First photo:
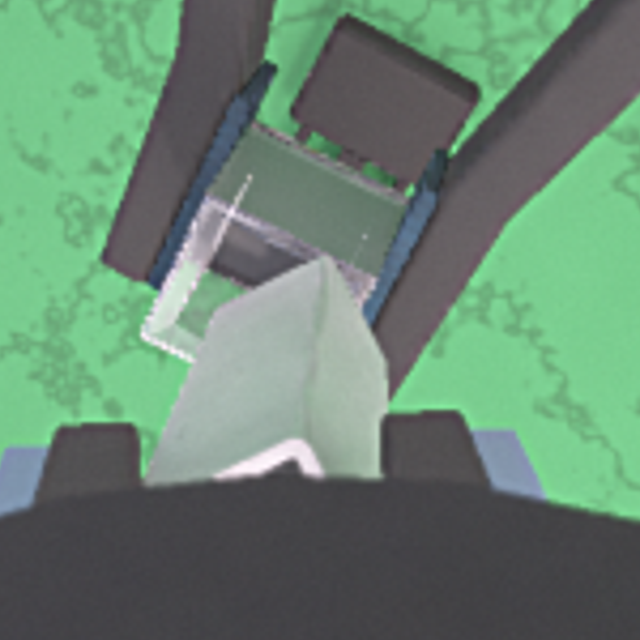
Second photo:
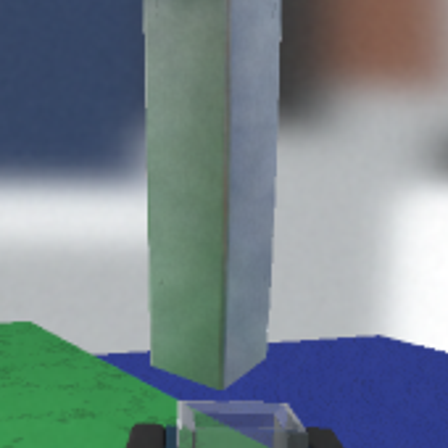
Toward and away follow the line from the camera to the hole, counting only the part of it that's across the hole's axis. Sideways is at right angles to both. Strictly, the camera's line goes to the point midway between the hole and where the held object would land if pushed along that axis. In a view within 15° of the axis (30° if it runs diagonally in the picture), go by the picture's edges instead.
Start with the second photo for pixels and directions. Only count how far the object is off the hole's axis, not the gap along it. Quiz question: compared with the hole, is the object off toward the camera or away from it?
Toward it

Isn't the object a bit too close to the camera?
Yes

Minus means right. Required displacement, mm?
-5.6 mm

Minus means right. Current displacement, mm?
5.6 mm

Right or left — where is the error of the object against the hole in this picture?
Left

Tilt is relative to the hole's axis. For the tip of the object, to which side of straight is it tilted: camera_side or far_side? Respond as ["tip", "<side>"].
["tip", "far_side"]

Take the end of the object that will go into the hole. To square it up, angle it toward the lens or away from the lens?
Toward the lens

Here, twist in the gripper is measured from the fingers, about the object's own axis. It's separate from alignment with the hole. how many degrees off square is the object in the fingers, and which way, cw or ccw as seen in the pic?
25° ccw

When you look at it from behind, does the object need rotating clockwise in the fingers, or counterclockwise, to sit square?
clockwise

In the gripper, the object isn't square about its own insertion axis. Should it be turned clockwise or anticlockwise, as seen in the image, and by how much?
clockwise, 25°
